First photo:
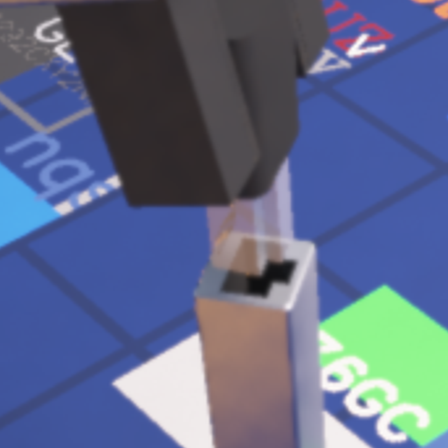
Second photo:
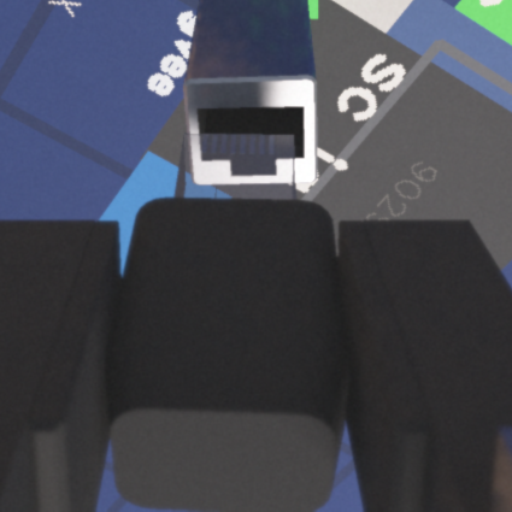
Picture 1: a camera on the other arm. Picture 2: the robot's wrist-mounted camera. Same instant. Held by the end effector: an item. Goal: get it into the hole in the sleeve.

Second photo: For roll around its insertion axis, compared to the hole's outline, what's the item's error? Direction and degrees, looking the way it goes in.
Clockwise 3°

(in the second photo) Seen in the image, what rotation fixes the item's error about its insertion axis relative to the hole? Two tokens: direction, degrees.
anticlockwise 3

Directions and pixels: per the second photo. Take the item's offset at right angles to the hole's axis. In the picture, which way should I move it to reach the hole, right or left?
right
